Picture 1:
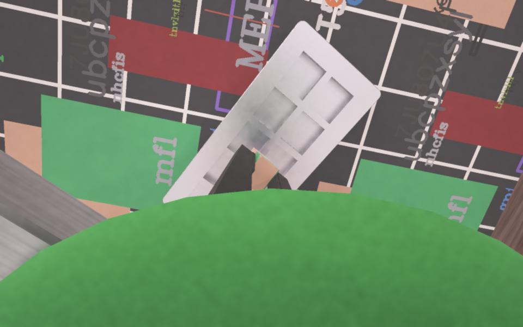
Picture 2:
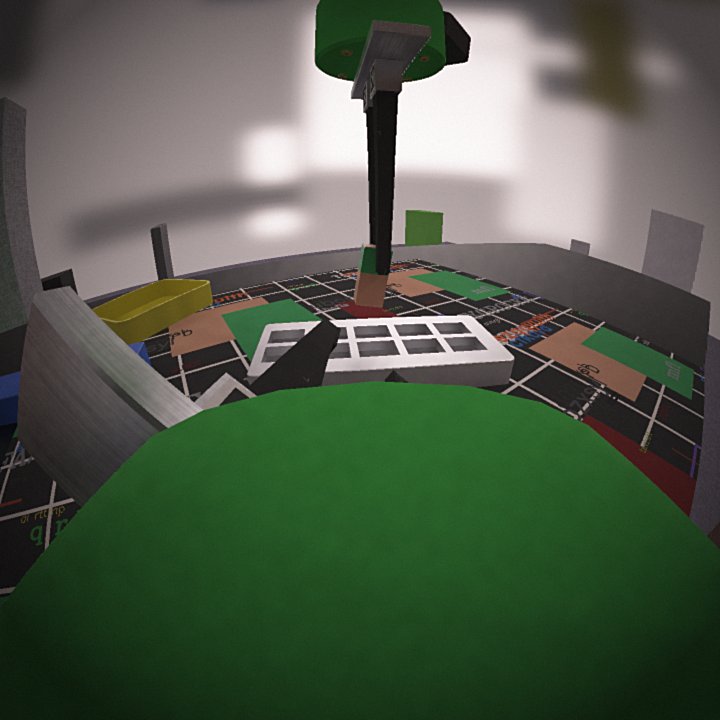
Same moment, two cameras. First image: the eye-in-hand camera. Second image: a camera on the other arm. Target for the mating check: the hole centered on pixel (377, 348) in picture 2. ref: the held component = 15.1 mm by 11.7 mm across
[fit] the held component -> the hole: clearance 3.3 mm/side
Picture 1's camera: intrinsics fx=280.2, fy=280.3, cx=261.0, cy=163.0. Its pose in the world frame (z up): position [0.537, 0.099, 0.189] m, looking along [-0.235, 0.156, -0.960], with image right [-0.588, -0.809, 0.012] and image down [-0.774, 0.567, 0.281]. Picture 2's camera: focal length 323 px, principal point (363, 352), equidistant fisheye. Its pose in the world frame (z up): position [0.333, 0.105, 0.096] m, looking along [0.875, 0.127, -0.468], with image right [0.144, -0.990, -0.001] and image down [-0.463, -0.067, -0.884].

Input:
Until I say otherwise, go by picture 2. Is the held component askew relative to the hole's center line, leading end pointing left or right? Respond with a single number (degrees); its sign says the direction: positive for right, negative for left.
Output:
-9
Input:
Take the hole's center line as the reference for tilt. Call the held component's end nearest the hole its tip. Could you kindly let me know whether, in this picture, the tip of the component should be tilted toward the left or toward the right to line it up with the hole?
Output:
The tip should be tilted toward the right.
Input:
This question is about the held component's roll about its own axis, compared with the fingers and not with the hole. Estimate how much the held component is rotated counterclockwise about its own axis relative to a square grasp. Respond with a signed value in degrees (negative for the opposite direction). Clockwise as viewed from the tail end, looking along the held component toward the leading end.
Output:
0
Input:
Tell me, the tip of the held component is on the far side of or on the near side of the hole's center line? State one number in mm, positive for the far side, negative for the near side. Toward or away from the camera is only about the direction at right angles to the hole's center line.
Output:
14.4
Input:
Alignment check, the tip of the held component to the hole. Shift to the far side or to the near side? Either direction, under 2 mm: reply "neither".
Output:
Near side
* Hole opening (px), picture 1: (276, 164)
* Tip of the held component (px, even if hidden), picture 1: (253, 164)
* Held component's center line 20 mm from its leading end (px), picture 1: (257, 170)
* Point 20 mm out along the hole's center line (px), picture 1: (278, 174)
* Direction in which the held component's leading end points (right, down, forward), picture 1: [-0.11, -0.16, 0.98]
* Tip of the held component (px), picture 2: (367, 303)
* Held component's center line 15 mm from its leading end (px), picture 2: (371, 277)
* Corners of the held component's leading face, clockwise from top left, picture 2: (354, 298), (378, 301), (381, 307), (356, 304)
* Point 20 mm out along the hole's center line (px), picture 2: (378, 313)
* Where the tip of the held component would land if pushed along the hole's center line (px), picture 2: (367, 336)
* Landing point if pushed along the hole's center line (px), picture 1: (254, 154)
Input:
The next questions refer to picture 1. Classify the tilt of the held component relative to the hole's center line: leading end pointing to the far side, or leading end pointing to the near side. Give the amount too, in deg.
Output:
6° to the far side
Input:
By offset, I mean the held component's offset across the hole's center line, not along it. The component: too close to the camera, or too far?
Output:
Too close
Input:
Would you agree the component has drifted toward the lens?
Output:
Yes
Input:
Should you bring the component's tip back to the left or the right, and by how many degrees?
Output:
The right, 6°
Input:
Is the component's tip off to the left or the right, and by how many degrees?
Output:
The left, 6°
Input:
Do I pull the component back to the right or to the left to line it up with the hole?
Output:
right
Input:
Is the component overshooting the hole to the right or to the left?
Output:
left
